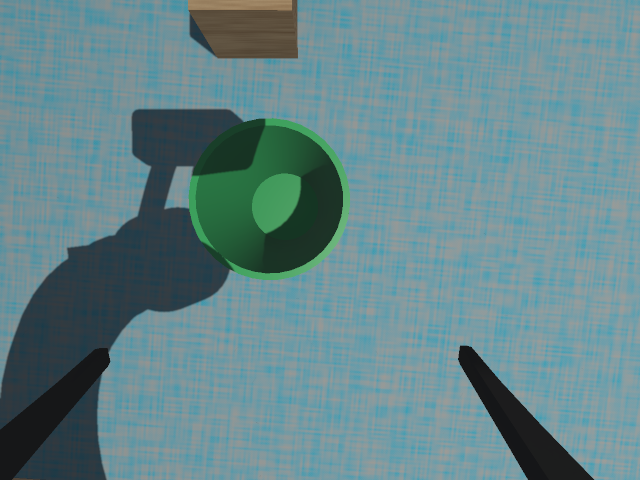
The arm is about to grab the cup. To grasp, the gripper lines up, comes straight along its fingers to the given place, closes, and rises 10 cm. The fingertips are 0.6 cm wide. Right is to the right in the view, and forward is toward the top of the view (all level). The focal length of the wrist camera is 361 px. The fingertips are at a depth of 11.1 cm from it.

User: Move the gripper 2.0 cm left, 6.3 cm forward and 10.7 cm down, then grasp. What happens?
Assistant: It's held firmly, and lifts cleanly.

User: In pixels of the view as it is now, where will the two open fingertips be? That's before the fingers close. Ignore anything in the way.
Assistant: [176, 183] and [357, 183]

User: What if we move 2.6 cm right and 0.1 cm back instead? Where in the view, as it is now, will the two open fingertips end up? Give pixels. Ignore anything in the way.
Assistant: [194, 357] and [542, 355]

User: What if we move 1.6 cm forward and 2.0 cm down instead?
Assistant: [140, 290] and [437, 289]

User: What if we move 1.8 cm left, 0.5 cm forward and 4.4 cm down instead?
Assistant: [124, 304] and [376, 303]

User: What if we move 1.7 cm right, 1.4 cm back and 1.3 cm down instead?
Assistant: [180, 381] and [492, 379]

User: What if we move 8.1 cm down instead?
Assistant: [196, 298] and [399, 297]

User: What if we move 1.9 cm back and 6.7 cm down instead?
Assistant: [187, 341] and [405, 340]
